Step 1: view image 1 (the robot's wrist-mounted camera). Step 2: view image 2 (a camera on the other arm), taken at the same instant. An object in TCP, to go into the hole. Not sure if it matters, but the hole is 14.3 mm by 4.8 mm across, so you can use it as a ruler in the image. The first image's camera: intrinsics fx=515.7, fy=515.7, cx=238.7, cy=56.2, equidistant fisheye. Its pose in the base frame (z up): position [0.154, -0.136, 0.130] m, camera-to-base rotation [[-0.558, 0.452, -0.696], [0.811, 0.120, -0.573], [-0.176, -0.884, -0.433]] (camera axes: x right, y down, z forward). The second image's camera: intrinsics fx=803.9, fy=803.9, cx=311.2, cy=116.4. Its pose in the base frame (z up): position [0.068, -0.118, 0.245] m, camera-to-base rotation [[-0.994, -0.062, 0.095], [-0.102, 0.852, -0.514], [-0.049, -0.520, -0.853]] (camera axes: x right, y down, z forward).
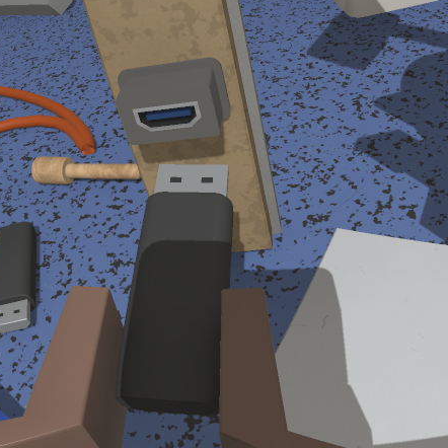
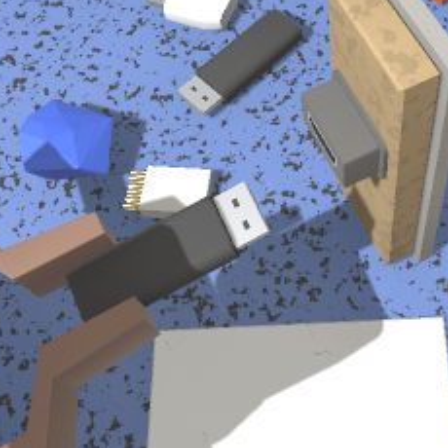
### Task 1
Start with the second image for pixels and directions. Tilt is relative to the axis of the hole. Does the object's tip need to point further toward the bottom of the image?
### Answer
Yes
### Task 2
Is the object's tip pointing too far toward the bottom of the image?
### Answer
No
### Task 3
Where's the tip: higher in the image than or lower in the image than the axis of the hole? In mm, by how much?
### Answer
8 mm lower
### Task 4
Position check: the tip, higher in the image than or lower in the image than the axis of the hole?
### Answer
lower
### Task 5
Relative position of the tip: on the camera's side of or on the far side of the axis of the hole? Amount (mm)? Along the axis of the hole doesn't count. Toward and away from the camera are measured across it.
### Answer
4 mm to the camera's side
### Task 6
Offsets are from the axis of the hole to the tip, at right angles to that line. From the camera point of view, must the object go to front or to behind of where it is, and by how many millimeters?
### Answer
To behind, 4 mm
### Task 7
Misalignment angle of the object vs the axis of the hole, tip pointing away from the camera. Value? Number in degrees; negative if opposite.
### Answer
-10
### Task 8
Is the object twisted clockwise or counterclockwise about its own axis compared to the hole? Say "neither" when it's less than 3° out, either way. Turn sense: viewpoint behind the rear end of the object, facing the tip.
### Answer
clockwise
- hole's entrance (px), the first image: (167, 117)
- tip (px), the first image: (194, 170)
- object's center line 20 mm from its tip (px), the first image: (184, 254)
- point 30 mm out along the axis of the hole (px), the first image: (144, 200)
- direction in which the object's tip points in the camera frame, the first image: [0.03, -0.60, 0.80]
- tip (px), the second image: (258, 207)
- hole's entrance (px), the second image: (322, 141)
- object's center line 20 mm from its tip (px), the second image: (186, 246)
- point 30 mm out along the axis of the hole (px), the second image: (215, 190)
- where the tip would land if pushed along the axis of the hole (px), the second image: (339, 169)
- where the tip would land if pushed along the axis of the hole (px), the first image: (204, 112)
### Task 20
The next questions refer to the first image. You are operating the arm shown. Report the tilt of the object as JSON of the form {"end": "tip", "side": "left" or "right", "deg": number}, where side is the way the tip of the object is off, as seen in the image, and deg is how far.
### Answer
{"end": "tip", "side": "left", "deg": 3}
